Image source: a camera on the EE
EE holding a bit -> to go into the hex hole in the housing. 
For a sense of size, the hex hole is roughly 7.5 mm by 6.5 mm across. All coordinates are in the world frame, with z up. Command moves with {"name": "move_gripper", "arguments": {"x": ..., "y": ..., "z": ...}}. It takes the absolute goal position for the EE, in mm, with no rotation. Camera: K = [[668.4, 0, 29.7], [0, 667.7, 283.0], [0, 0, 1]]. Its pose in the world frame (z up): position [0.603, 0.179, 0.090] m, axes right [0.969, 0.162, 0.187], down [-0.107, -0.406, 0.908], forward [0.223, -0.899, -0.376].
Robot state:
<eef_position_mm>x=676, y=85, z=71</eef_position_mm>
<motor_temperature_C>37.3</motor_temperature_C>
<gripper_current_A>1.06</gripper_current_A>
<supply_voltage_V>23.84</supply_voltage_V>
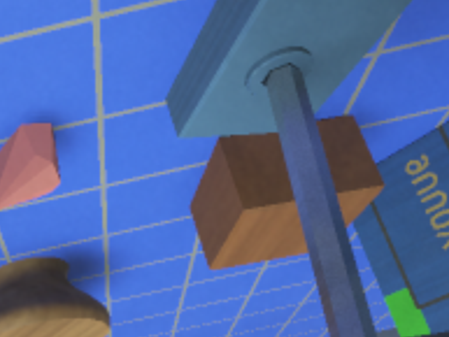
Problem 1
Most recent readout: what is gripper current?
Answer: 1.06 A
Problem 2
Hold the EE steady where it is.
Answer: {"name": "move_gripper", "arguments": {"x": 676, "y": 85, "z": 71}}
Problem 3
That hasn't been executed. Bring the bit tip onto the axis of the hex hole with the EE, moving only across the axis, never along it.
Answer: {"name": "move_gripper", "arguments": {"x": 676, "y": 84, "z": 71}}
